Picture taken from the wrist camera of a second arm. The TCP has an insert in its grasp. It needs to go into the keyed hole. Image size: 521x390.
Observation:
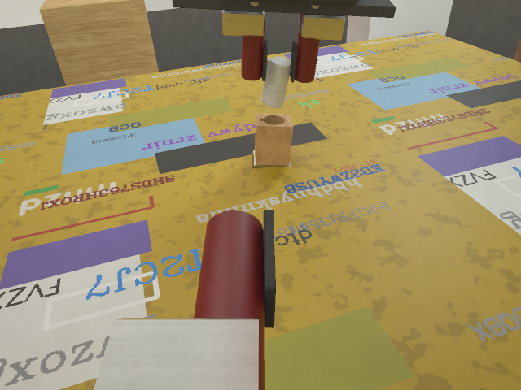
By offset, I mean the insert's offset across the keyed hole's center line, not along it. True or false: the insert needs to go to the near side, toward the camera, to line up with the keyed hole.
True

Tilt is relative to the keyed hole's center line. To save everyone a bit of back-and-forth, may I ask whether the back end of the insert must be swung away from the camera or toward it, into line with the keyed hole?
Away

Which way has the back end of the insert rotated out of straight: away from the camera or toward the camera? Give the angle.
Toward the camera, 7°

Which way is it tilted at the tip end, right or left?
left

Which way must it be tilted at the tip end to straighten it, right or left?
right
